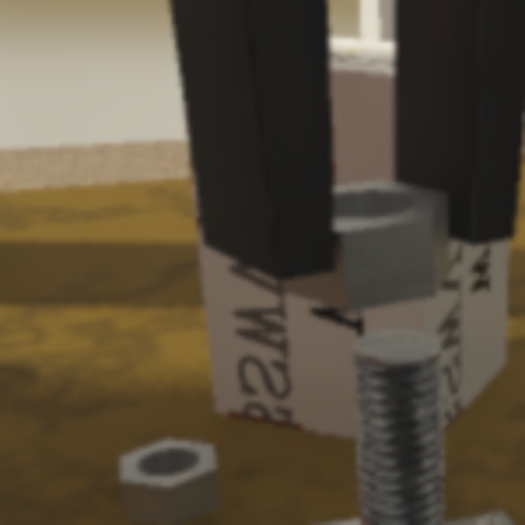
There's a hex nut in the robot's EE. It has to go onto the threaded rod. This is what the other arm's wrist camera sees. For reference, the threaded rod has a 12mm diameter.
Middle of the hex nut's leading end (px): (371, 279)
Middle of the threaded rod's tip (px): (398, 343)
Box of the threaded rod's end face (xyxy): [353, 327, 442, 360]
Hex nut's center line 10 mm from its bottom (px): (364, 205)
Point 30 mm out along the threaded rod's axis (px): (392, 109)
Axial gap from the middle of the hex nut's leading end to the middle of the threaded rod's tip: 8 mm
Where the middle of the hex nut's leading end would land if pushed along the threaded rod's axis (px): (372, 334)
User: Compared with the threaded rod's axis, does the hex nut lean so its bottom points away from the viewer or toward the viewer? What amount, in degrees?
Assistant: 2 deg away
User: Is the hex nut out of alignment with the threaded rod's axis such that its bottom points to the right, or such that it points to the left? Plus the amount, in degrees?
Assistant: 3 deg right
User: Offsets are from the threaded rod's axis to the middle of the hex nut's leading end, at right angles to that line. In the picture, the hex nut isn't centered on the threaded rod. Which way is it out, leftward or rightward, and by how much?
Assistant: Leftward, 3 mm
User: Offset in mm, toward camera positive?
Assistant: -3 mm
